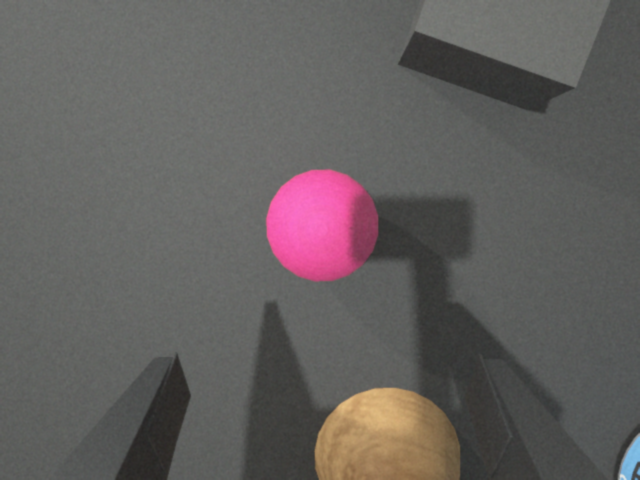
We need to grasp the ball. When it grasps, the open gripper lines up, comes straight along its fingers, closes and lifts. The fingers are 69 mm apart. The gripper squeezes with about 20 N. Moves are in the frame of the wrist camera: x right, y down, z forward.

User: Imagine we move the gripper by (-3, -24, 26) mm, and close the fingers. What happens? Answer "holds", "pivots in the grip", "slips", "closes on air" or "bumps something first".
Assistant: closes on air
